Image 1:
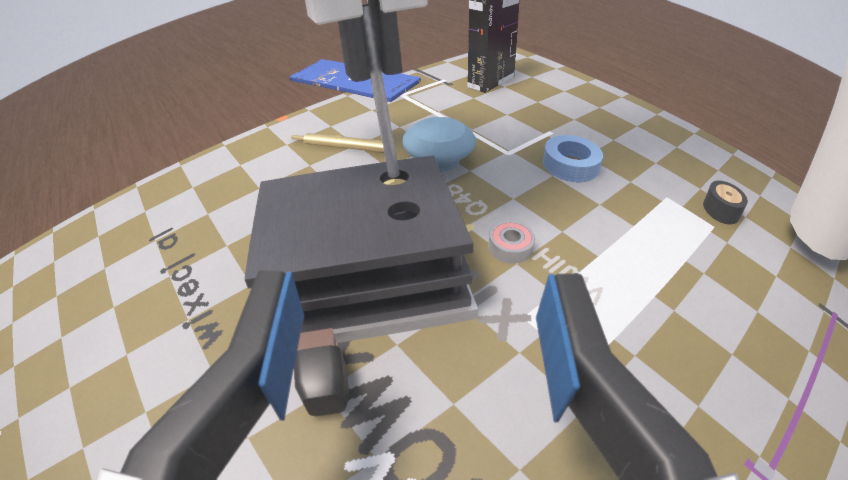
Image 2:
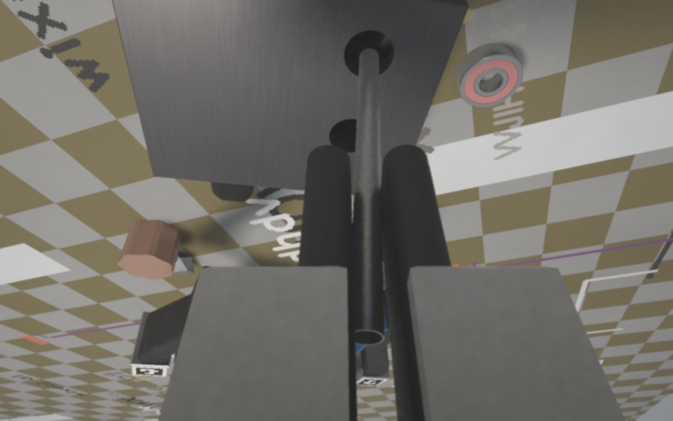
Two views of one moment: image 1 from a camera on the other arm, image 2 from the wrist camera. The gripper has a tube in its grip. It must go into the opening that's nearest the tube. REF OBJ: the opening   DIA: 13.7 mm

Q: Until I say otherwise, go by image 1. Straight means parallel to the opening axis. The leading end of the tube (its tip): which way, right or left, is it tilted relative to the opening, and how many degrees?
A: Right, 4°
